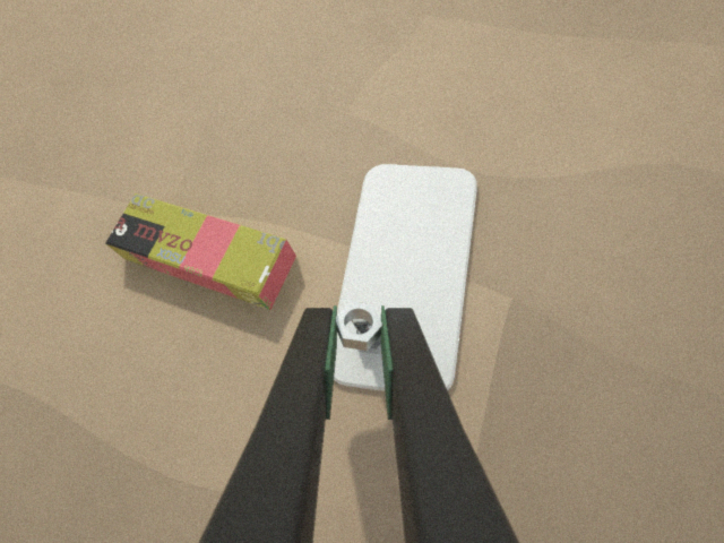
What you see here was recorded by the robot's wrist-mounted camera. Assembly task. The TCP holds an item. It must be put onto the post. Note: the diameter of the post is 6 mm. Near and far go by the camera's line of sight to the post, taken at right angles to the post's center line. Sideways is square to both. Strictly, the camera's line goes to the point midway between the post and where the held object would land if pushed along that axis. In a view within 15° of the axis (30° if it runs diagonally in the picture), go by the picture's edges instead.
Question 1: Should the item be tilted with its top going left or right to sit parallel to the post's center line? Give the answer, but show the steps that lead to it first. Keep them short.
Bottom at (358, 331)
10 mm back along its center line: (358, 310)
If it were straight, that would be at (350, 317)
The difference has a component of 9.6 px right
At about 4.5 px/mm, that's 9.6 / 4.5 = 2.1 mm
Its top leans asin(2.1 / 10) = 12° that way, so its bottom points left
Answer: Left
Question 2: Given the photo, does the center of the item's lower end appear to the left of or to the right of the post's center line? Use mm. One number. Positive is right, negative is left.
-2.5
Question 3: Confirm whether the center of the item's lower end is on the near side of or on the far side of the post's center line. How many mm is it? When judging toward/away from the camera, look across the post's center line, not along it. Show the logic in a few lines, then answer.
Bottom at (358, 331), post at (361, 313)
Gap along the axis ≈ 2.2 mm
Pushed straight on, it lands at (360, 334)
Its miss has a component of 18.2 px to the near side
Scale that way ≈ 3.85 px/mm
Offset = 18.2 / 3.85 = 4.7 mm
Answer: Near side, 4.7 mm
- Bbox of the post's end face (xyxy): [349, 302, 372, 324]
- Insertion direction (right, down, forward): [0.17, 0.41, 0.90]
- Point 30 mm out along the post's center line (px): (335, 261)
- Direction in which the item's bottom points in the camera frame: [0.00, 0.54, 0.84]
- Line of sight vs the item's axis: 27°
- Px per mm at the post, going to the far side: 3.8
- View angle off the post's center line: 23°
